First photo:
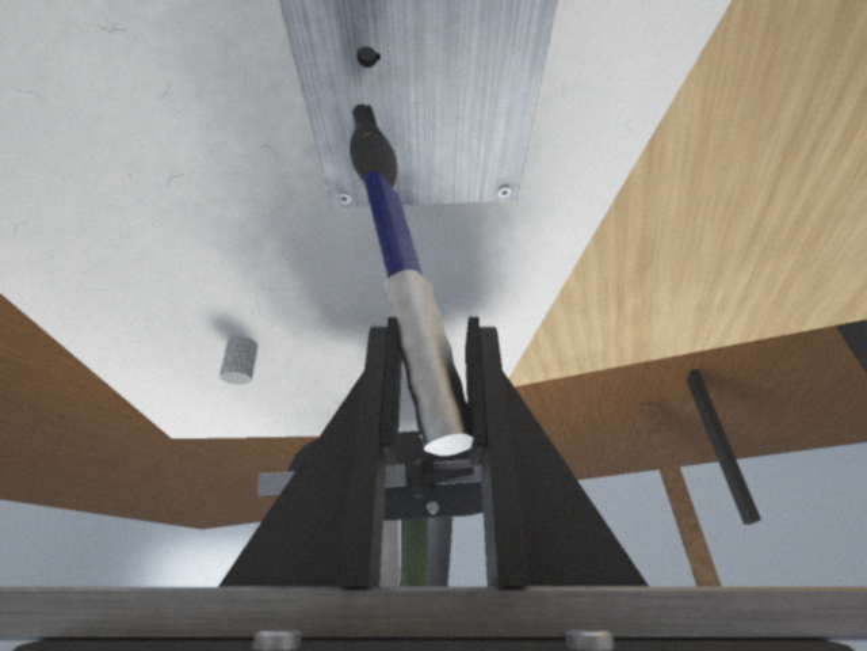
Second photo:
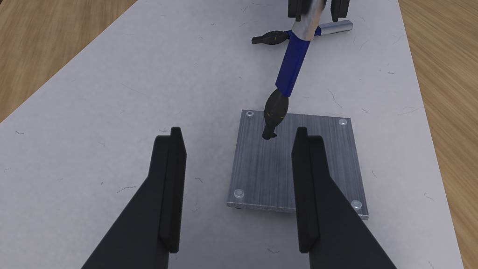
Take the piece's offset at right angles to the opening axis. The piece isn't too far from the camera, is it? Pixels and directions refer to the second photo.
No, it isn't.
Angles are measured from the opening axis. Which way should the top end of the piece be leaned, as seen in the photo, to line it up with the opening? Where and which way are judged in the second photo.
Left
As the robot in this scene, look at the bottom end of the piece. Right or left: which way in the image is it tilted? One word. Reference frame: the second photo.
left
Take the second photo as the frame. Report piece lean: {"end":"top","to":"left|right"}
{"end":"top","to":"right"}
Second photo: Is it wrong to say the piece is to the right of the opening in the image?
Yes
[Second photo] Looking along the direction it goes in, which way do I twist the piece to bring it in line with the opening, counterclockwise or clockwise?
Twist it 28.3° clockwise.
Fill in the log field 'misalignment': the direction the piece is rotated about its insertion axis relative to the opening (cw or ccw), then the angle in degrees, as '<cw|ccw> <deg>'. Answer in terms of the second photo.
ccw 28.3
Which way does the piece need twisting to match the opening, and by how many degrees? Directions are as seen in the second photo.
Clockwise, 28.3°
